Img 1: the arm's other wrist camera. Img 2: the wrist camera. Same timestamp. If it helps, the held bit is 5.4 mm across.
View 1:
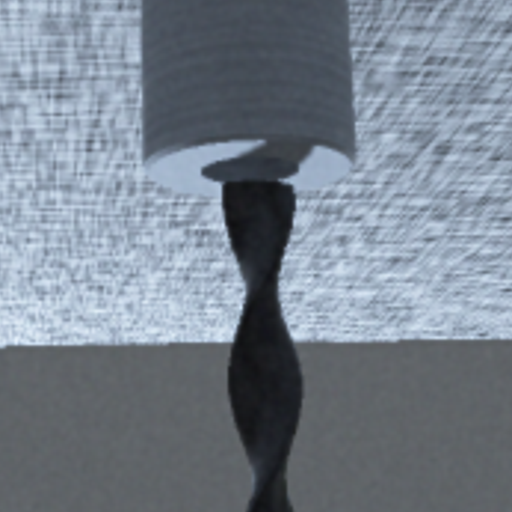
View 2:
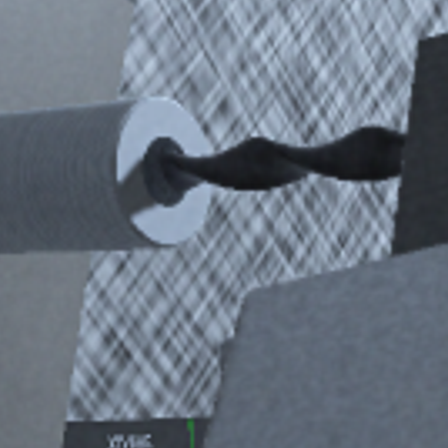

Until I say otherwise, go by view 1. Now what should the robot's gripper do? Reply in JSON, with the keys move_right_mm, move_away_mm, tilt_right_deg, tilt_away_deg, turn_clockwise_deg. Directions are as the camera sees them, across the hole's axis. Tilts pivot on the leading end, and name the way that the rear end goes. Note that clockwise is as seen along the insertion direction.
{"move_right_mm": -0.6, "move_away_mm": 0.4, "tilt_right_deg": 0, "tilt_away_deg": 0, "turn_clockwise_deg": 0}
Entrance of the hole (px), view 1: x=250, y=170
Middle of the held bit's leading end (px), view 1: x=258, y=185
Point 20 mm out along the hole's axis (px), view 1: x=260, y=445
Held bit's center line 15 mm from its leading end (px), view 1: x=265, y=391
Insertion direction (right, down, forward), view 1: [-0.04, -0.99, 0.11]
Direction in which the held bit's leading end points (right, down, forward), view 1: [-0.04, -0.99, 0.11]
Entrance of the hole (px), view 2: x=166, y=171
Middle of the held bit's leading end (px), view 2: x=170, y=170
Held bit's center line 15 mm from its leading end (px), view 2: x=288, y=161
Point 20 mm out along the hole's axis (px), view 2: x=325, y=158
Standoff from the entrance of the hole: 1 mm
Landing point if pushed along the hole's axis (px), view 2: x=161, y=171
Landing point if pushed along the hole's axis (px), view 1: x=257, y=168
